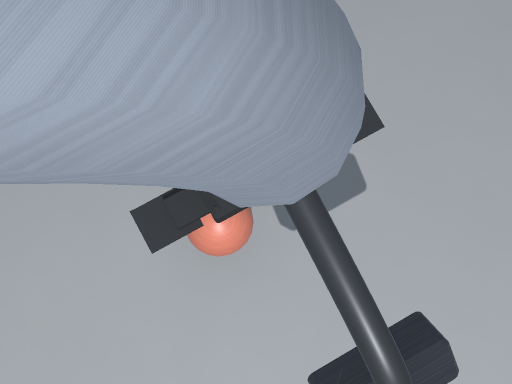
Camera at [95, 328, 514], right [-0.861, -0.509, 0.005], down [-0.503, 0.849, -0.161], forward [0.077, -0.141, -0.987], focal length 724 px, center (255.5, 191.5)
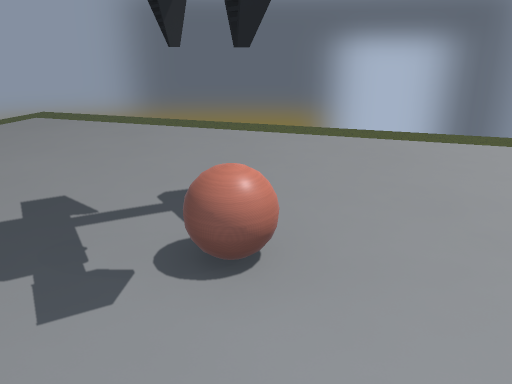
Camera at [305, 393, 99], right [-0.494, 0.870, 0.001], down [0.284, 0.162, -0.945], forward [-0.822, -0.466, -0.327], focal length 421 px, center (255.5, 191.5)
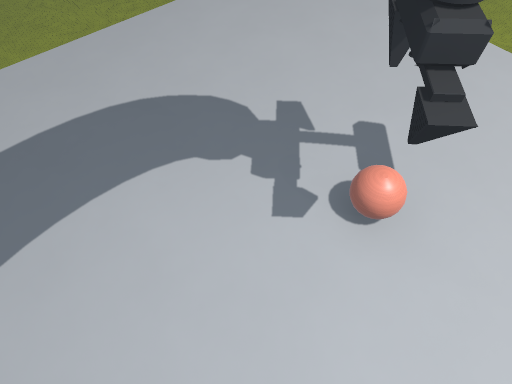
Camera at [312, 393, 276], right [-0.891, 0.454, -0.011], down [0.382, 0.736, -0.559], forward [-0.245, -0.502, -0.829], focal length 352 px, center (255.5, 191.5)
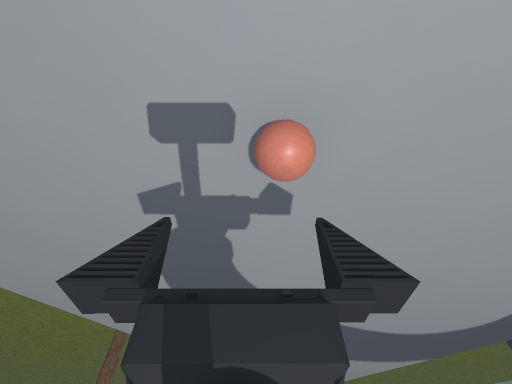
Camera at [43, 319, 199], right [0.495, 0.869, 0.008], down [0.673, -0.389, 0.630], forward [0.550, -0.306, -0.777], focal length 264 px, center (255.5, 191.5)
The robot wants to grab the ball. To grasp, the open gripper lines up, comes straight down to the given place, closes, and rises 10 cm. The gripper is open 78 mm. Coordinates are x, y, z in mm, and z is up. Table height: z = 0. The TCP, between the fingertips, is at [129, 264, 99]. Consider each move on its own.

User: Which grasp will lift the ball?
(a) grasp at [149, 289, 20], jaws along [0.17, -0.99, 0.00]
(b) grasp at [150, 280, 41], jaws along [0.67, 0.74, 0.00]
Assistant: (a)

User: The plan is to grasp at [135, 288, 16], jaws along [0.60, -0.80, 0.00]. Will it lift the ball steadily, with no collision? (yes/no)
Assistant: yes

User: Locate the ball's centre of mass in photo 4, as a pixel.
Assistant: [284, 151]

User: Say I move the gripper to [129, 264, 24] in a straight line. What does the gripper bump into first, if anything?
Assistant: The ball
